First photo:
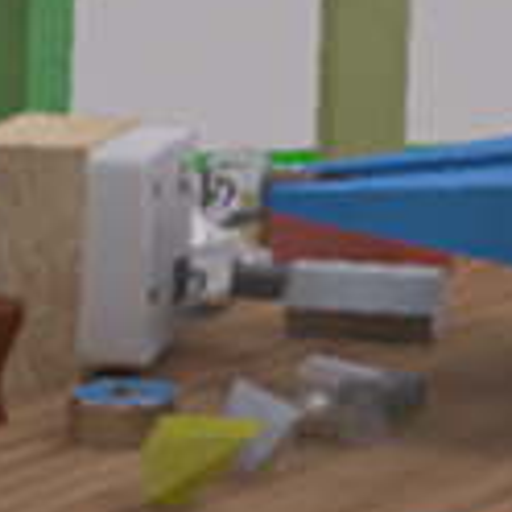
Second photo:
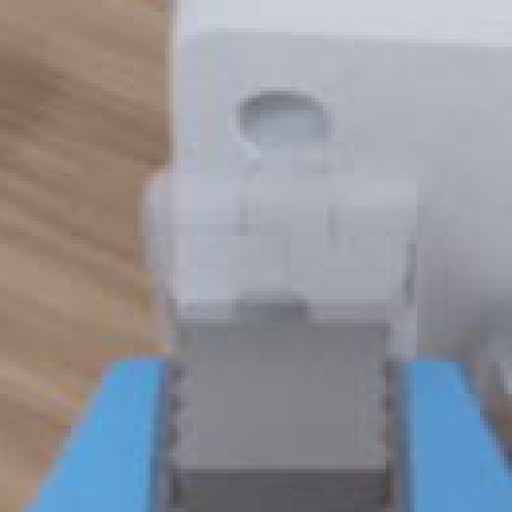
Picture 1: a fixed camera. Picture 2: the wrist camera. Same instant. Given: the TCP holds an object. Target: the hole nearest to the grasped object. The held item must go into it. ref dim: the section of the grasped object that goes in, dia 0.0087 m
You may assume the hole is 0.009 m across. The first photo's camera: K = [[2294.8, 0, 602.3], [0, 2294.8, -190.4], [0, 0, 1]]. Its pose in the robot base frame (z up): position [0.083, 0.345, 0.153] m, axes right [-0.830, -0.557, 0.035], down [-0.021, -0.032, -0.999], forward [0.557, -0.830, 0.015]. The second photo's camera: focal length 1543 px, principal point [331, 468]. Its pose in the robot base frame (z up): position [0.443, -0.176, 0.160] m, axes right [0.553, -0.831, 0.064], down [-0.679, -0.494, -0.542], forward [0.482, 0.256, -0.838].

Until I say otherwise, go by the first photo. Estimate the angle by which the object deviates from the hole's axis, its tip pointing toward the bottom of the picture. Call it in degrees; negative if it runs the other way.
+1
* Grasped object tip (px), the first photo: [181, 185]
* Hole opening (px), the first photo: [156, 195]
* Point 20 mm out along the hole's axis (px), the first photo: [228, 198]
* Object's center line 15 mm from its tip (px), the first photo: [235, 187]
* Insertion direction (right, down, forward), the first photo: [-1.00, -0.03, 0.03]
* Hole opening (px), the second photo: [282, 127]
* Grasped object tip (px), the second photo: [288, 157]
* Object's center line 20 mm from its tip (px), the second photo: [285, 323]
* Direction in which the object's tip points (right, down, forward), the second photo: [0.00, -0.84, 0.55]
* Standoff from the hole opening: 6.8 mm
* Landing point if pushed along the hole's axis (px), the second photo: [291, 106]
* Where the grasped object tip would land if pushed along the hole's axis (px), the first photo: [157, 185]
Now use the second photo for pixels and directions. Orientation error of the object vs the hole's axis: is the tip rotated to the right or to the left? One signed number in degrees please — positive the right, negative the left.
-2
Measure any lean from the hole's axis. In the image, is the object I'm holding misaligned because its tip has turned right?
No
